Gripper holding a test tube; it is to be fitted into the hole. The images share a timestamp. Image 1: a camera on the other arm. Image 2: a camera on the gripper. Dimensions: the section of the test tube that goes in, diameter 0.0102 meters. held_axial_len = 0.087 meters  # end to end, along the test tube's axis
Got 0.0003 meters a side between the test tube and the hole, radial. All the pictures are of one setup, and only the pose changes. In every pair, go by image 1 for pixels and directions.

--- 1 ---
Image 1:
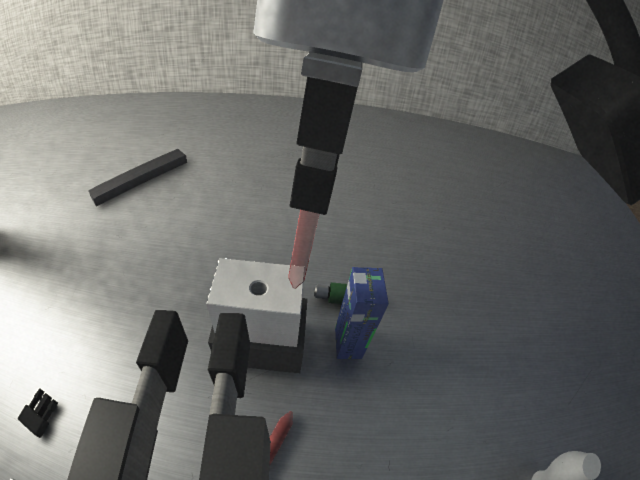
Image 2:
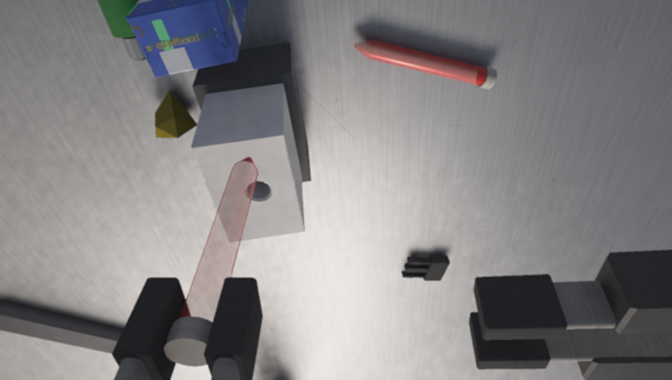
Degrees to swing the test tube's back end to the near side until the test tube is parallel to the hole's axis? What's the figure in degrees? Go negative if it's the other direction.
5
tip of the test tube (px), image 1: [294, 287]
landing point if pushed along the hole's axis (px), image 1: [294, 293]

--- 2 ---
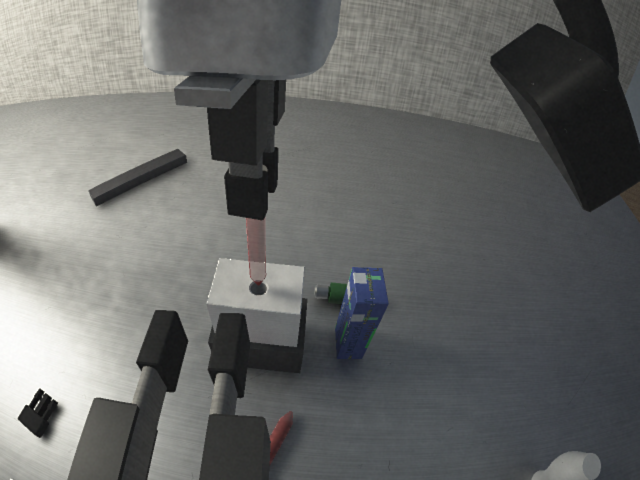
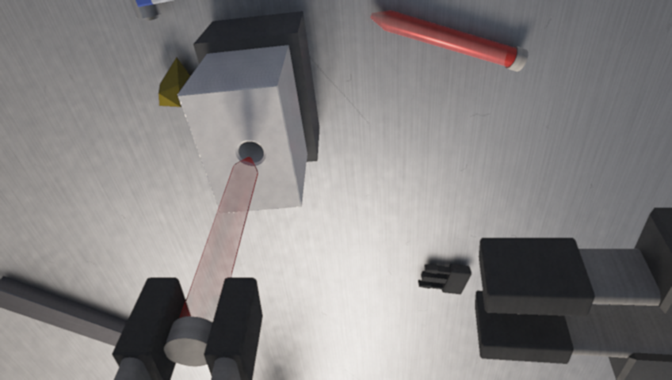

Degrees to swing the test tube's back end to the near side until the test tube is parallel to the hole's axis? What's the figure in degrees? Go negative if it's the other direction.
0
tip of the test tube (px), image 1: [258, 283]
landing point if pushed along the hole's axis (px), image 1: [258, 287]

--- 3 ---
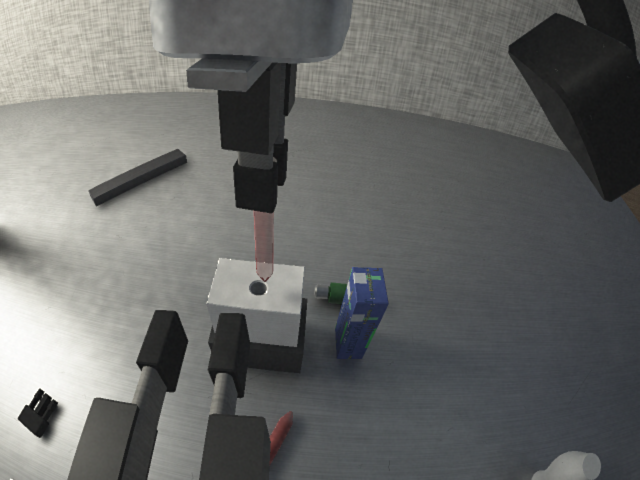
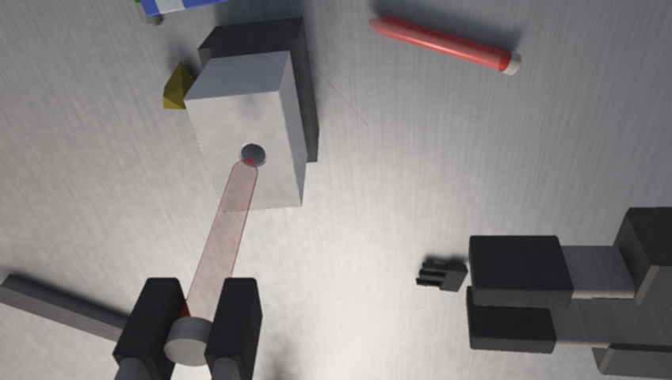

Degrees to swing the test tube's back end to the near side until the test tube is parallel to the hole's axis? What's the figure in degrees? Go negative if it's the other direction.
0
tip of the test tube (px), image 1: [265, 280]
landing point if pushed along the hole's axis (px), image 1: [265, 289]

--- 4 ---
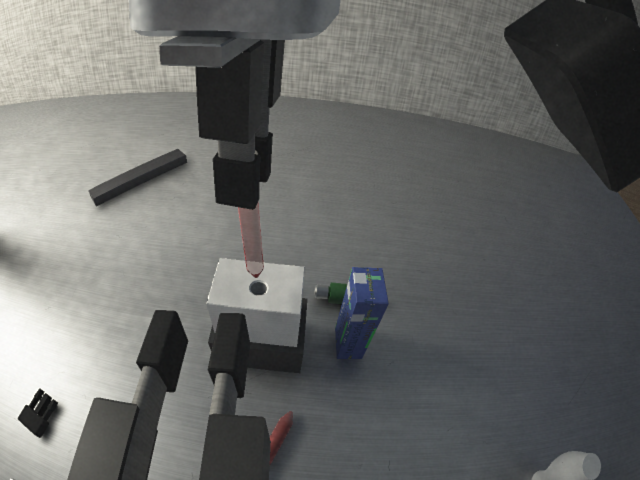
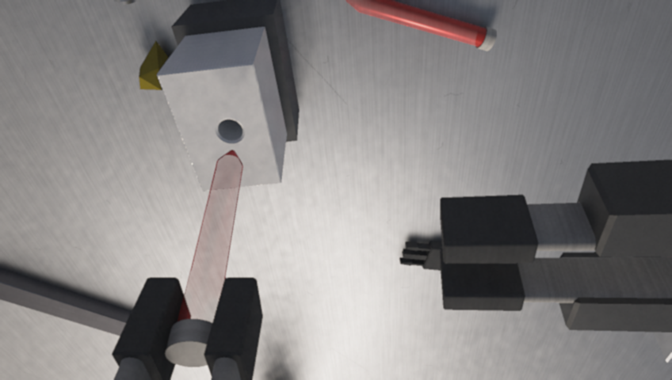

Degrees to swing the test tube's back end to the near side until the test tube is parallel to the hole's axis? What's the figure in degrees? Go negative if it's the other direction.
-2
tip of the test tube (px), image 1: [256, 276]
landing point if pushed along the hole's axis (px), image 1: [257, 292]

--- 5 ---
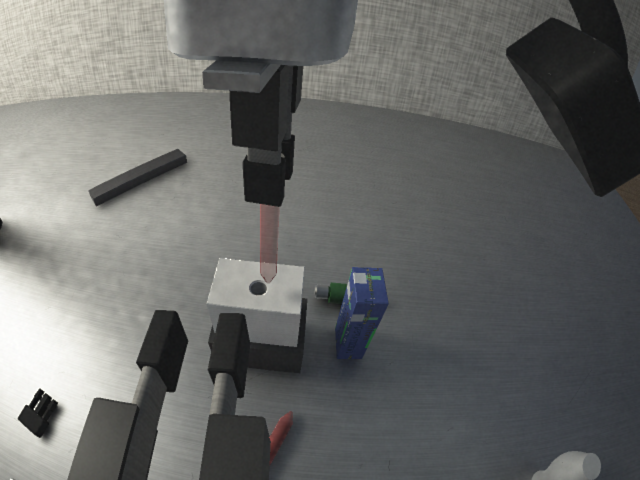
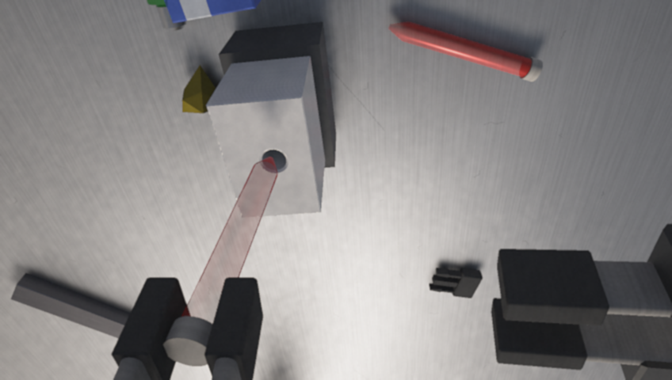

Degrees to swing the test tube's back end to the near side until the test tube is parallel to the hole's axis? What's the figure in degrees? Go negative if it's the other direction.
5
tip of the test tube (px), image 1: [268, 282]
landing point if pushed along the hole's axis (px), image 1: [268, 290]

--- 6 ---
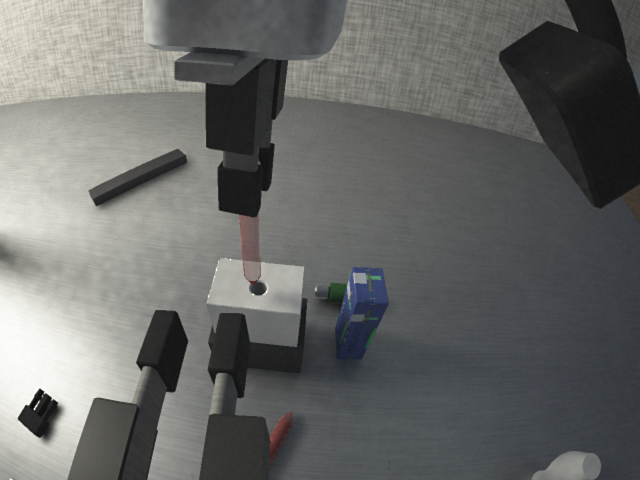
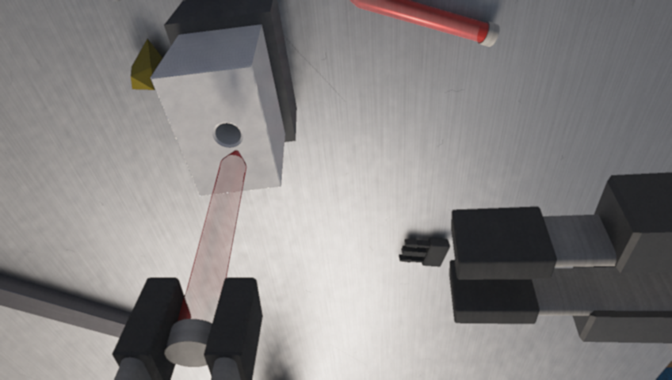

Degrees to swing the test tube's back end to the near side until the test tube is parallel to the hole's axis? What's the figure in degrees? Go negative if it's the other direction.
0
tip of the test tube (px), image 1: [253, 283]
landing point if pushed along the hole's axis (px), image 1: [253, 292]
